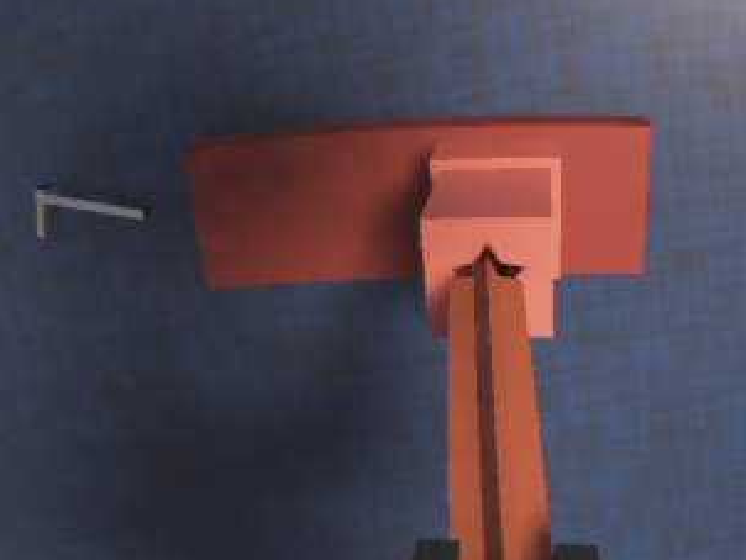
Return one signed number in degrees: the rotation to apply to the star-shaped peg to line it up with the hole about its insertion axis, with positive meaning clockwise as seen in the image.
-4.0

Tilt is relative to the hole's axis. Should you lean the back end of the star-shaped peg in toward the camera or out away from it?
toward

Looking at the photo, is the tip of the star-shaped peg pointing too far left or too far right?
It's pointing too far left.

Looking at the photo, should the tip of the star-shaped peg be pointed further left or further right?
It should be pointed further right.

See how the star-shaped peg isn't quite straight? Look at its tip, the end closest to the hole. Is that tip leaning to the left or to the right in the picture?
Left
